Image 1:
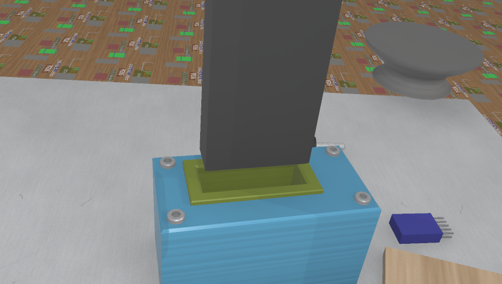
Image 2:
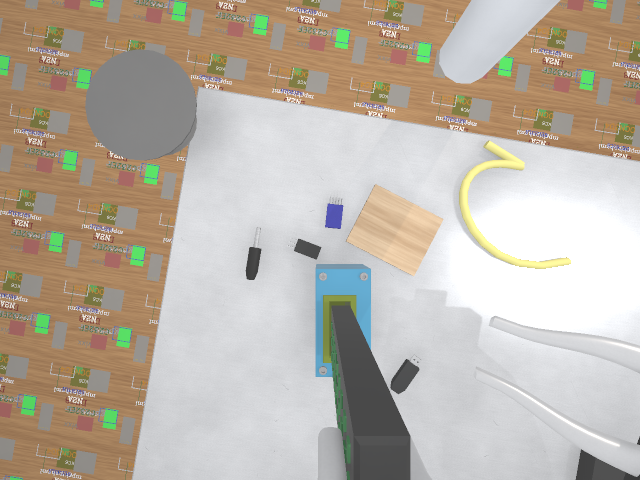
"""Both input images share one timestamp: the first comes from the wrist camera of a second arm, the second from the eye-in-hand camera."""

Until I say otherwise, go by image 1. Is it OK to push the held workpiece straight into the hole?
Yes. It's lined up and straight, so slide it straight in.
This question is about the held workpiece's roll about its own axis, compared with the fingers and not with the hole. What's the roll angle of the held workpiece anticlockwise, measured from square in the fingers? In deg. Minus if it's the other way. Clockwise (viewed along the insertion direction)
0
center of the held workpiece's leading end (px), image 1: (253, 158)
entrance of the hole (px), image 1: (251, 174)
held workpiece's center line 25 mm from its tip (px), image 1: (260, 99)
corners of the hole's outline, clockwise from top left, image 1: (196, 166), (295, 159), (307, 182), (202, 191)
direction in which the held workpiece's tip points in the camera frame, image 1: [-0.09, 0.82, 0.57]
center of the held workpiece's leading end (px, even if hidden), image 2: (340, 332)
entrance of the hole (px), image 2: (339, 329)
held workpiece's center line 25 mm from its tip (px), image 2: (343, 345)
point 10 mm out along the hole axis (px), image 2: (340, 333)
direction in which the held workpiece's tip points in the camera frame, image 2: [0.00, 0.00, 1.00]
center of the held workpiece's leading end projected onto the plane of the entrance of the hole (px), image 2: (339, 329)
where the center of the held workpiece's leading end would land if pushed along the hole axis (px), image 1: (251, 174)
